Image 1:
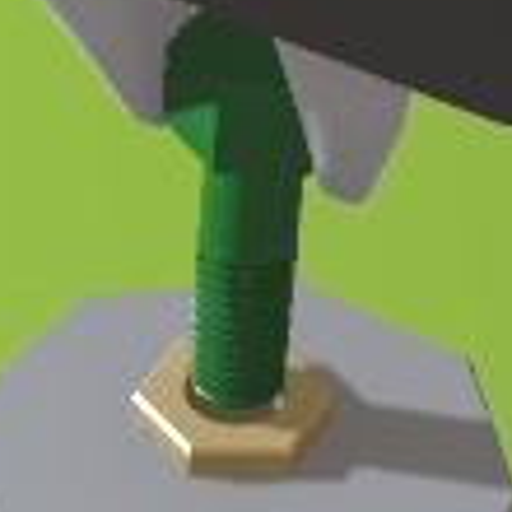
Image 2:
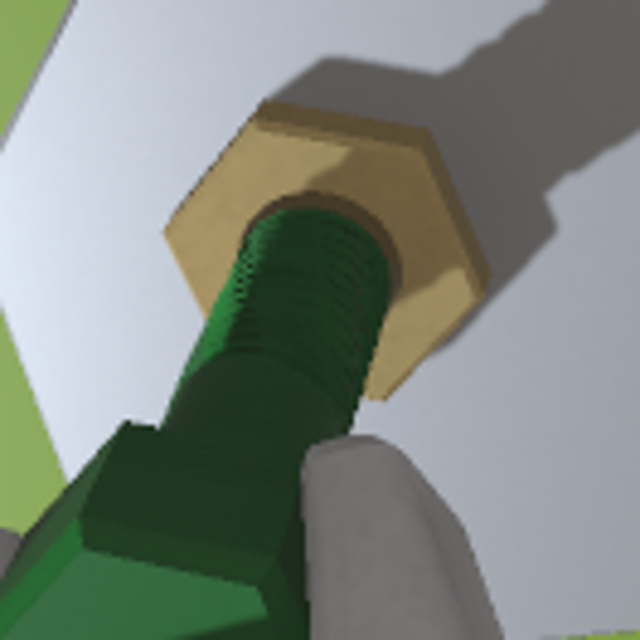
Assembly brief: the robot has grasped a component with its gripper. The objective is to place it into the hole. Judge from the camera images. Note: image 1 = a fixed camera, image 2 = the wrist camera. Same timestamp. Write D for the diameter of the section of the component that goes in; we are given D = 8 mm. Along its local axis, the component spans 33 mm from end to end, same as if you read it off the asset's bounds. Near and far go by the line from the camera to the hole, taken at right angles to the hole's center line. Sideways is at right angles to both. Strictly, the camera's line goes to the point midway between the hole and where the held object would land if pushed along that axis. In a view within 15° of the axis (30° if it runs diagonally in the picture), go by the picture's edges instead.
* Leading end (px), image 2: [315, 277]
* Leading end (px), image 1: [237, 379]
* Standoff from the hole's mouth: 1 mm
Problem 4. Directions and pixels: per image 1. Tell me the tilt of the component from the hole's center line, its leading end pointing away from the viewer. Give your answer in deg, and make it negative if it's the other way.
+1.1
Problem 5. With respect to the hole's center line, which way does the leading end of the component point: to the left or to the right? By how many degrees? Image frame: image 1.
Left, 2.1°
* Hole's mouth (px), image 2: [319, 268]
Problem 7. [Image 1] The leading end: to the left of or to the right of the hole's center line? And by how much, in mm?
0 mm
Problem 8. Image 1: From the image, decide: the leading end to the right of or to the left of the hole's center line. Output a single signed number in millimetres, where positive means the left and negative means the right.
0
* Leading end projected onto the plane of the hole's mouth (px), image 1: [236, 390]
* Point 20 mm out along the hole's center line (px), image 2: [219, 486]
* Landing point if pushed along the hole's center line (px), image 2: [320, 266]
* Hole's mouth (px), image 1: [235, 390]
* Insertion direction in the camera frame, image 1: [-0.06, 0.65, 0.75]
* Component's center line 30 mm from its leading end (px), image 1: [261, 74]
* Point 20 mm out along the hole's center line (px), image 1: [241, 190]
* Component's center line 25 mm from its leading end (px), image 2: [203, 564]
